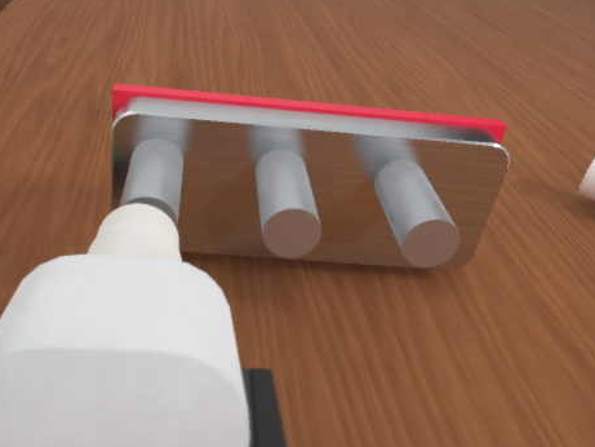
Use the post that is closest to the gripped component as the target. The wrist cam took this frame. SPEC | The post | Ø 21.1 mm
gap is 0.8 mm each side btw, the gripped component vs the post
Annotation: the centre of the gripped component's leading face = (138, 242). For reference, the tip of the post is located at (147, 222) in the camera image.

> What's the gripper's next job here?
Tilt the gripped component's rear end 15 degrees to the far side, pivoting on its leading end. Shift the gripped component 1.8 mm right and 1.4 mm to the far side. Then push it straight on.
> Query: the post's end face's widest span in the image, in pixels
61
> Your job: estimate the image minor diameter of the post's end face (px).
50
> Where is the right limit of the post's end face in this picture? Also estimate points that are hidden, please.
(177, 228)
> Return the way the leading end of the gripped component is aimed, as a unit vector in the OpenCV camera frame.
[-0.10, -0.32, 0.94]
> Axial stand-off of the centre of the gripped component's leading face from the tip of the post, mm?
14.2 mm
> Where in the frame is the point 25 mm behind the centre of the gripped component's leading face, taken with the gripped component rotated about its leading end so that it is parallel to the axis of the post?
(129, 290)
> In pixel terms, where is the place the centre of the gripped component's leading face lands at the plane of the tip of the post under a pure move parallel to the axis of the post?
(142, 218)
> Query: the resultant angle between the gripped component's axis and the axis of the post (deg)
15
